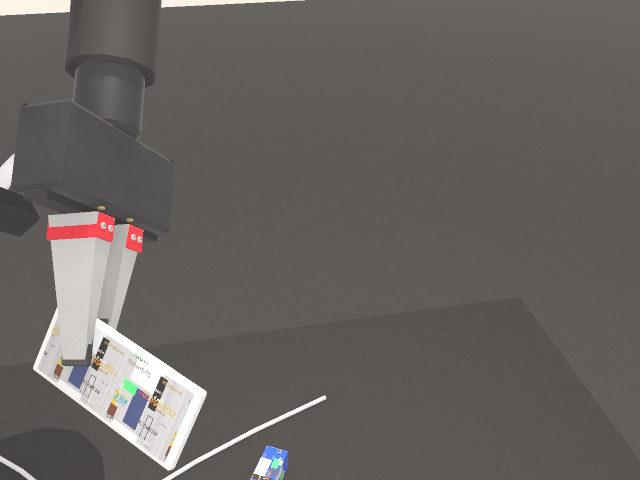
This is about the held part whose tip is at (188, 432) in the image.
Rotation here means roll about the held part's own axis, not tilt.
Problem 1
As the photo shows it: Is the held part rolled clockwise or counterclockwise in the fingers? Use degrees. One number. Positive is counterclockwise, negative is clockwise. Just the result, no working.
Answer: 10
